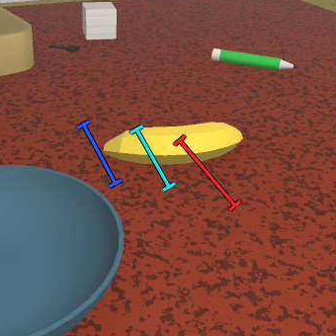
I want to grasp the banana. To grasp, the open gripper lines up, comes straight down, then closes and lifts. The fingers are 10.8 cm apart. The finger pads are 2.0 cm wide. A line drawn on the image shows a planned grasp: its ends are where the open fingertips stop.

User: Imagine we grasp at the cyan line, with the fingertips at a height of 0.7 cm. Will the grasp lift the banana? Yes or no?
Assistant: Yes
